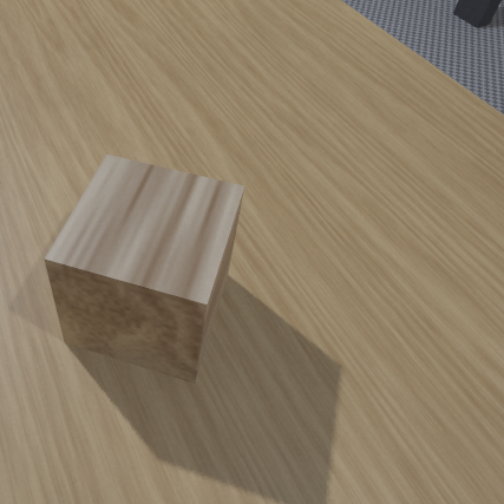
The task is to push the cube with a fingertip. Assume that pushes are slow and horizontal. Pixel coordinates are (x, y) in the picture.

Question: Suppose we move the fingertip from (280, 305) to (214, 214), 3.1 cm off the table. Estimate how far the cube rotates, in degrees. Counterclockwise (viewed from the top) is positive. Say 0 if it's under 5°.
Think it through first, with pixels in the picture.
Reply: In the picture, it goes mostly up.
The center of mass is at (150, 267). Projected to the push's height, it's at (150, 256).
The push's line passes right of the center of mass.
Pushing up, right of the center of mass, turns it counterclockwise.
Answer: 28
